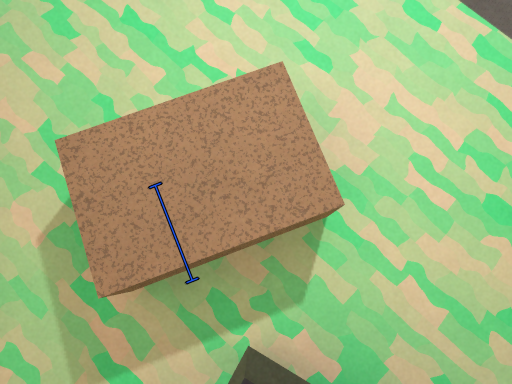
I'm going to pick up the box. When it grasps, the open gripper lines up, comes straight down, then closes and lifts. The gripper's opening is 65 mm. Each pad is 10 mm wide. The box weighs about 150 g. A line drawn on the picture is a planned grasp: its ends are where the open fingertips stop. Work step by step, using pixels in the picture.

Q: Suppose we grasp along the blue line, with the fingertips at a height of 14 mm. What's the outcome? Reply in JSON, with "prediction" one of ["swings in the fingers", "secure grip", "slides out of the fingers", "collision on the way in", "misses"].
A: Open fingertips: (155, 185) and (192, 280)
Way in: a finger hits the box at (144, 167).
Answer: {"prediction": "collision on the way in"}
